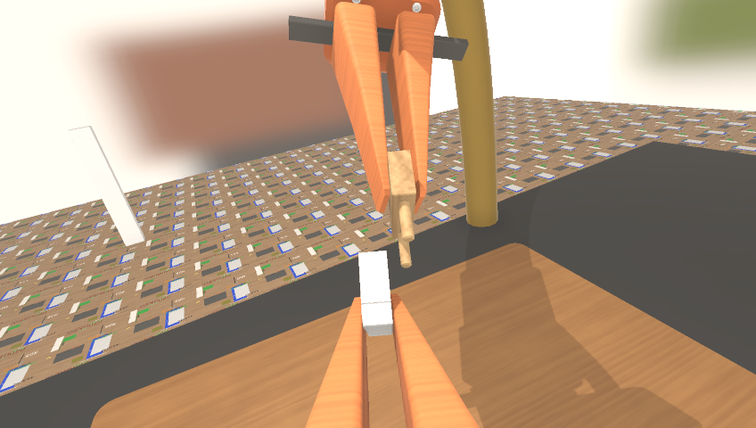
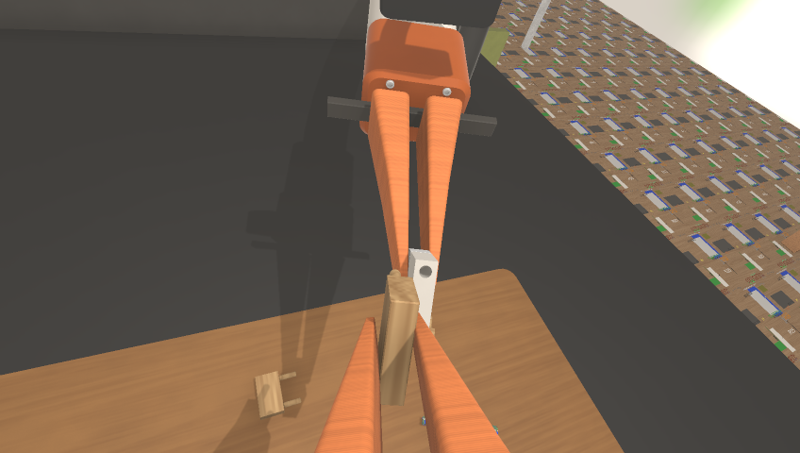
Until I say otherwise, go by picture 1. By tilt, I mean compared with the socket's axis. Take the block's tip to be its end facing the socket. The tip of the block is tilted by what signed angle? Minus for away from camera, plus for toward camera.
+7°
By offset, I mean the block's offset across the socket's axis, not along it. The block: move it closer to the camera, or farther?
Closer
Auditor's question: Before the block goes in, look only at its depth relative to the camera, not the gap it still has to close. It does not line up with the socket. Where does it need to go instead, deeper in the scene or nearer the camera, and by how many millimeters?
Nearer the camera, 1.2 mm
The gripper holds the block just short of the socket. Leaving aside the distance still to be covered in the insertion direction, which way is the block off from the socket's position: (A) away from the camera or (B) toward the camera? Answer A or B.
A
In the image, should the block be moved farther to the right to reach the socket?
No
